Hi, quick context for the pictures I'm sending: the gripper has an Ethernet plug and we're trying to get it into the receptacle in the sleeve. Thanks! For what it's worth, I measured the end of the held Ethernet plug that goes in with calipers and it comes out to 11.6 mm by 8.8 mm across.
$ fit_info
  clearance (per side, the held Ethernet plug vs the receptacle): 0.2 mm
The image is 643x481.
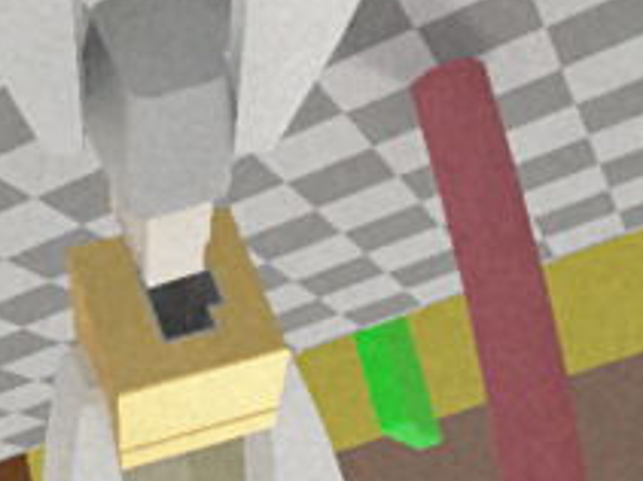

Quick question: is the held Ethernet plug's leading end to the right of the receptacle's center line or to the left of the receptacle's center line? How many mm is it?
left, 3 mm
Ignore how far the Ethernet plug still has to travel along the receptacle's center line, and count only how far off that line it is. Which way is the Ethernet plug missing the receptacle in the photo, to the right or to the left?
It's missing it to the left.
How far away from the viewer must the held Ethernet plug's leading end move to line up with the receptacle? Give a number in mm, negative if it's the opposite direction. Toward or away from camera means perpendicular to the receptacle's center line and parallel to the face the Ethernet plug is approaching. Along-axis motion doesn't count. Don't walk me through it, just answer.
7
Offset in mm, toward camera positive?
7 mm
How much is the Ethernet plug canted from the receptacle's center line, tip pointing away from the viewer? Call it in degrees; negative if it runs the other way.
0
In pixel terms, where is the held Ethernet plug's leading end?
(156, 240)
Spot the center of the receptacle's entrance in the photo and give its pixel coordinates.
(176, 296)
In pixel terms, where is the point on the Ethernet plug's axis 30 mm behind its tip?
(159, 54)
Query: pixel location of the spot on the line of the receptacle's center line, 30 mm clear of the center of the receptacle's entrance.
(182, 152)
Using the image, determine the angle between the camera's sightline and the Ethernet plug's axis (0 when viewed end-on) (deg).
35°
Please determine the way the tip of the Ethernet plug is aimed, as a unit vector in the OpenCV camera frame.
[-0.03, 0.41, 0.91]
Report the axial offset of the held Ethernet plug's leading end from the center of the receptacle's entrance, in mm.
23 mm
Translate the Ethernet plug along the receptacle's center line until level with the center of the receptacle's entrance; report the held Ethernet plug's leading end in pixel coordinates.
(154, 342)
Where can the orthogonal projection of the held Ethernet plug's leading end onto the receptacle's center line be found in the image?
(180, 189)
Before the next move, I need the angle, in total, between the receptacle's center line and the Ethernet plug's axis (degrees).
0°
